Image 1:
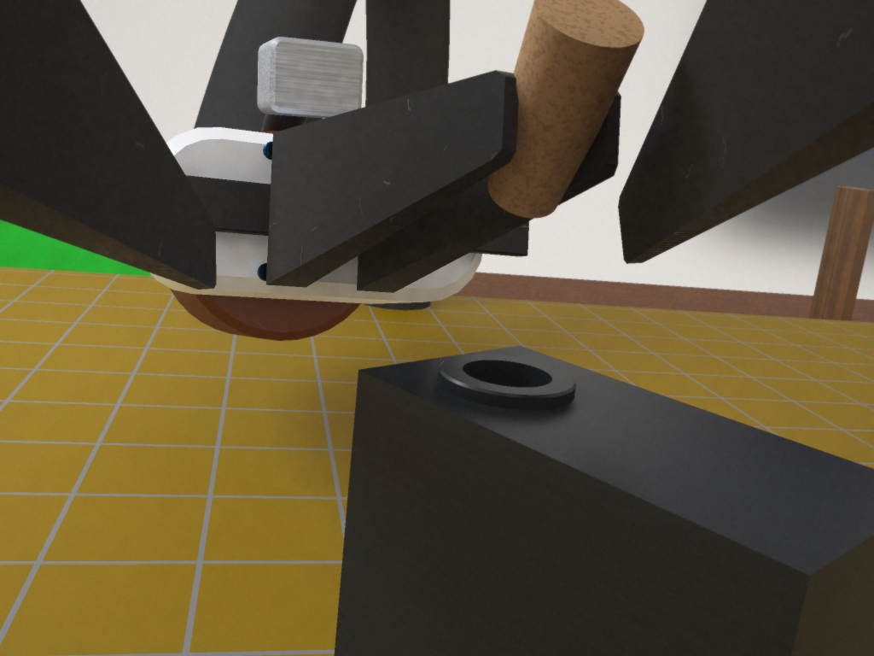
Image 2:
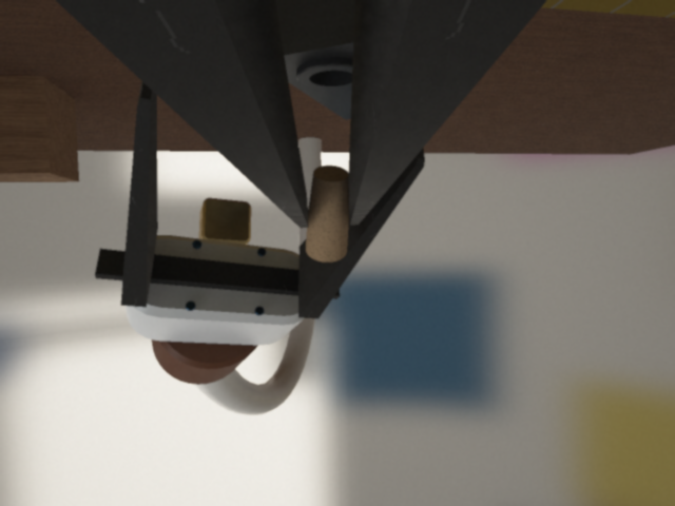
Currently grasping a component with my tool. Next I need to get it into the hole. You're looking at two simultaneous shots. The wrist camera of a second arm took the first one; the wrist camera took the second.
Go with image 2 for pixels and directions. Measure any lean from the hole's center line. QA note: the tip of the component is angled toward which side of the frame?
Right
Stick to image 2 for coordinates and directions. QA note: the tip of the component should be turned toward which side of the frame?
Left
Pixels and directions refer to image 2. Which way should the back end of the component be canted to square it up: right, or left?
It should be canted right.
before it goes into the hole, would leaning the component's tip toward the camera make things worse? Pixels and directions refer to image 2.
yes
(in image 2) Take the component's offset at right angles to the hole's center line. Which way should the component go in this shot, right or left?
It should go right.
